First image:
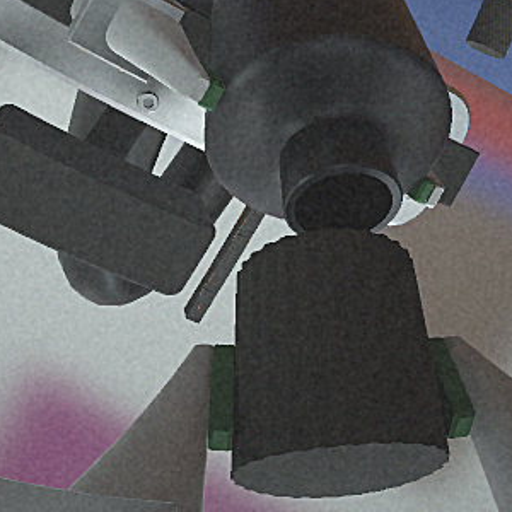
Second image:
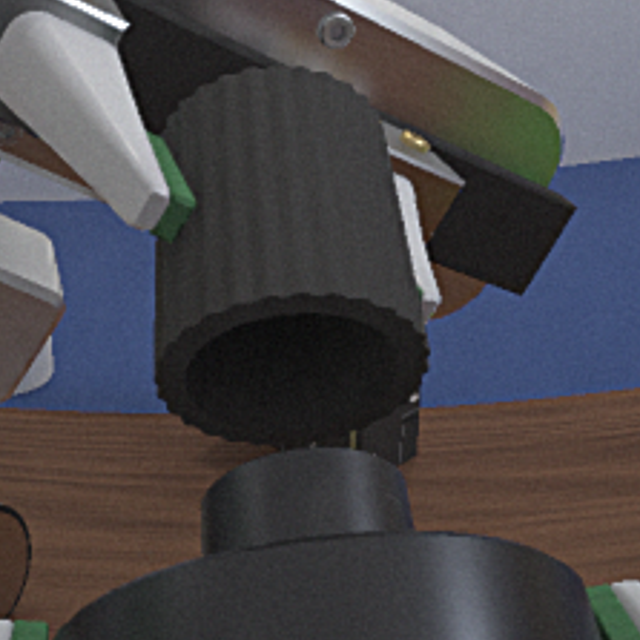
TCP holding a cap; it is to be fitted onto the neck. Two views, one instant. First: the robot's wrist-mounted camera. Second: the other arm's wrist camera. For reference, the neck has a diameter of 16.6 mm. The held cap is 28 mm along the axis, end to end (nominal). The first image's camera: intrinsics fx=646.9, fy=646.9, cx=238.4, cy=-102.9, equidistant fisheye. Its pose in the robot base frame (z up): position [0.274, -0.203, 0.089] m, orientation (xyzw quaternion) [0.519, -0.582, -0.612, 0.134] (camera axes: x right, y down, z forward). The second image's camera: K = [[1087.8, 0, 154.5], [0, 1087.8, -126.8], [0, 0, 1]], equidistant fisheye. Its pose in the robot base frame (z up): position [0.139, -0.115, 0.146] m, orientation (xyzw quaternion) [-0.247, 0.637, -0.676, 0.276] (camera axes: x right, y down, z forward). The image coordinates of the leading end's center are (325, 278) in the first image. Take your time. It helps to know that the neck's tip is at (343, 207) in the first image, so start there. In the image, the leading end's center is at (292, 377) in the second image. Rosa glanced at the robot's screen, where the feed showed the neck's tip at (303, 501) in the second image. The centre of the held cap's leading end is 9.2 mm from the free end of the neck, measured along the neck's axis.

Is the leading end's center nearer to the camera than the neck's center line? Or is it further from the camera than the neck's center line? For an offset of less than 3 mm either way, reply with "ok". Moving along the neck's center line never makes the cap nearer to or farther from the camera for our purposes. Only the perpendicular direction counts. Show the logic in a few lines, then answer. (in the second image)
The second image: leading end at (292, 377), neck at (303, 501)
The first image: leading end at (325, 278), neck at (343, 207)
Let g be the gap along the axis, d the offset away from the second image's camera, and s the offset to the right in the second image
s ≈ 0.3 mm
In the second image it looks 10.6 mm out along the axis: 0.85 g - 0.52 d = 10.6
In the first image it looks -4.1 mm across the axis (right is positive): 0.81 d + 0.59 s = -4.1
Solving: g = 9.2 mm, d = -5.3 mm
Answer: nearer
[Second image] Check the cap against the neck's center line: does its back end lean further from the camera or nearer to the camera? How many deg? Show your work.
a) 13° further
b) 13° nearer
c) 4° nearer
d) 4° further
Leading end at (292, 377)
20 mm back along its center line: (276, 206)
If it were straight, that would be at (273, 216)
The difference has a component of 10.6 px nearer to the camera
At about 7.48 px/mm, that's 10.6 / 7.48 = 1.4 mm
Its back end leans asin(1.4 / 20) = 4° that way, so its leading end points further from the camera
Answer: c
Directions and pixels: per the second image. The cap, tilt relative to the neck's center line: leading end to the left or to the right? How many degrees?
1° left
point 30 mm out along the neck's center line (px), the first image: (378, 398)
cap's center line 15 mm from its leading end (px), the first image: (333, 379)
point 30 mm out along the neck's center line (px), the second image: (274, 249)
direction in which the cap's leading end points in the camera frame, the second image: [-0.01, 0.49, -0.87]
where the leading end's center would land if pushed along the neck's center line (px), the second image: (303, 466)
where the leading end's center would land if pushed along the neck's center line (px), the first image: (318, 228)
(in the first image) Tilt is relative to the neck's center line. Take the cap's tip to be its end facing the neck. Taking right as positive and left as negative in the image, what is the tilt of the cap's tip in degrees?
2°
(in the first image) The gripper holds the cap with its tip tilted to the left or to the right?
The tip is tilted to the right.
